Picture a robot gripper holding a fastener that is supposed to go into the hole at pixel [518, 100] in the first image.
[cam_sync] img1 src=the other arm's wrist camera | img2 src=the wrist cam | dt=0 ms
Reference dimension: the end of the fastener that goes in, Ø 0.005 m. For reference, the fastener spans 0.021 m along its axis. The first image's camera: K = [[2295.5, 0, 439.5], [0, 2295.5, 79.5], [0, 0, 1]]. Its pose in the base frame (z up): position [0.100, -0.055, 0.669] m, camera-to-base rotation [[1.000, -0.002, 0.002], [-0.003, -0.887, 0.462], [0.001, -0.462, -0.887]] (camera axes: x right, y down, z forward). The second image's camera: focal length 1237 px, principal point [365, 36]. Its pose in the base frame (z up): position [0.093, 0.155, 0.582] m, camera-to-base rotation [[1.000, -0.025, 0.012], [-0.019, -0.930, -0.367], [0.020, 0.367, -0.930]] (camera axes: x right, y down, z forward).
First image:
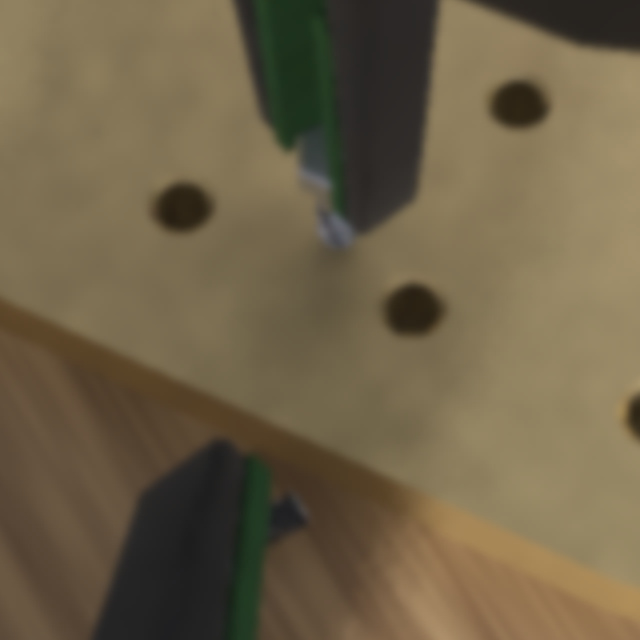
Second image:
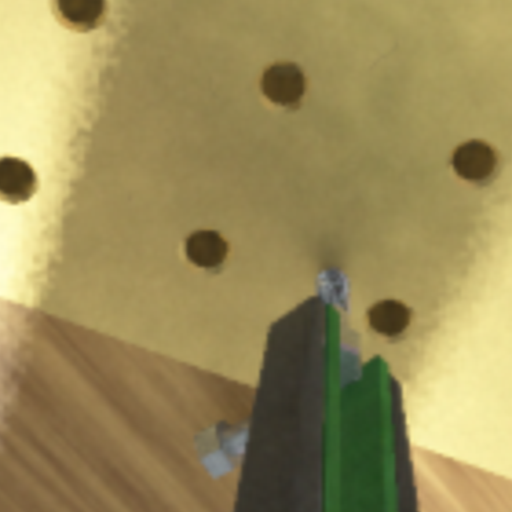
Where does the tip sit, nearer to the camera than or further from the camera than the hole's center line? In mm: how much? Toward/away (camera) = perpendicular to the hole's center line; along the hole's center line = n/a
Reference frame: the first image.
18 mm nearer

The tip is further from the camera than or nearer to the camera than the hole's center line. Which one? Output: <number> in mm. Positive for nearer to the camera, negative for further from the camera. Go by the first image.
18

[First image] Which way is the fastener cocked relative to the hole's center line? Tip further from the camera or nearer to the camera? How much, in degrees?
Can't tell exactly from this view: probably between 27° nearer and 22° further. I'd look again from closer, or from another side.

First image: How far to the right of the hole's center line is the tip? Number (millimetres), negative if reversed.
-21

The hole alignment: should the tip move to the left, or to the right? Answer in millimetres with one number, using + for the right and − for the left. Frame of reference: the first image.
21

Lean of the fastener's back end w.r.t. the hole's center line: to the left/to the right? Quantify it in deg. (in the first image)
Can't tell exactly from this view: somewhere between 6° left and 37° right. I'd look again from closer, or from another side.
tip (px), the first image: [339, 228]
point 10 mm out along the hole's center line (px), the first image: [521, 61]
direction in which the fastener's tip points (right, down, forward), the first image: [0.00, 0.46, 0.89]
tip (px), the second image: [332, 281]
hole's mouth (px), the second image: [475, 164]
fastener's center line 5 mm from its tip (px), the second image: [332, 300]
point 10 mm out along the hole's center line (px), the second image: [482, 197]
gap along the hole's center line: 2 mm
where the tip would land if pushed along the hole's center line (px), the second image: [332, 273]
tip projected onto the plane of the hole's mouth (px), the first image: [340, 236]
